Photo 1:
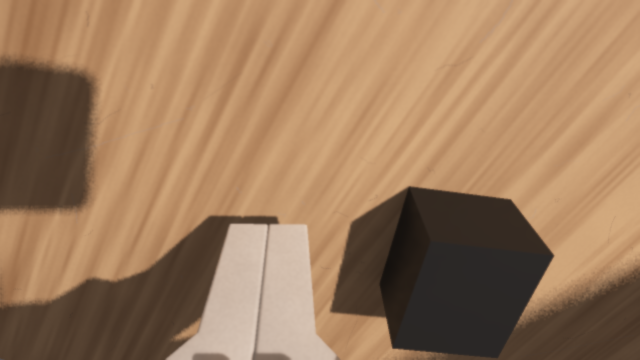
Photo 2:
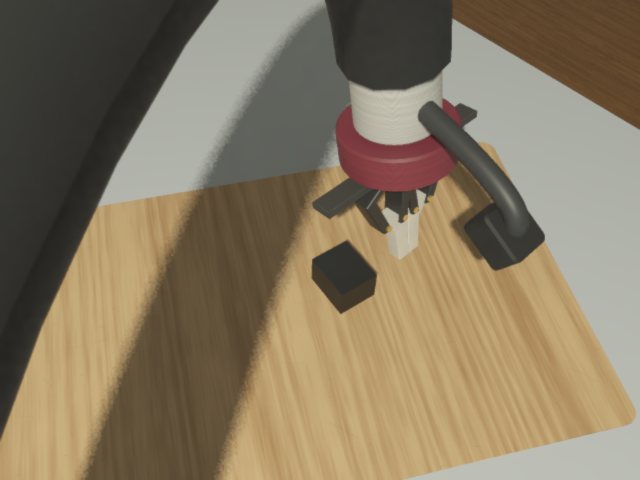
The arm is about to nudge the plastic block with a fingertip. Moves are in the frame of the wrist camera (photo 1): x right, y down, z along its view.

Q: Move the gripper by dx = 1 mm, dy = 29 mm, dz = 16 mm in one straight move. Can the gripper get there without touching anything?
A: Yes.
